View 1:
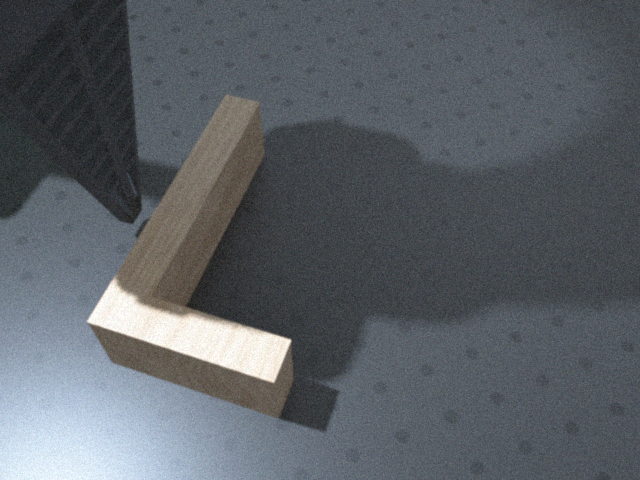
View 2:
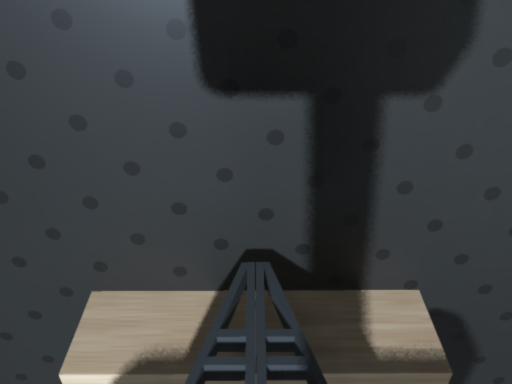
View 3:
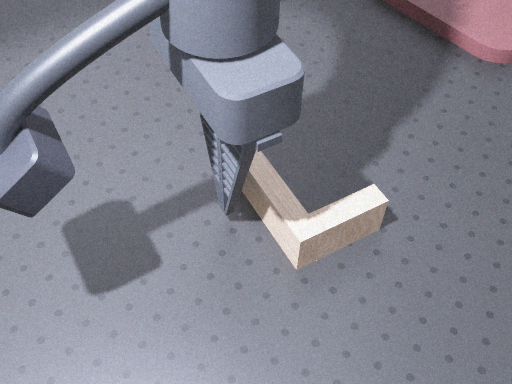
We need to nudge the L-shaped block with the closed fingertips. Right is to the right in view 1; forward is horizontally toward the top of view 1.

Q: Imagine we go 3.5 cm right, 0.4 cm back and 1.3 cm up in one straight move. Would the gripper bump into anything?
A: Yes.
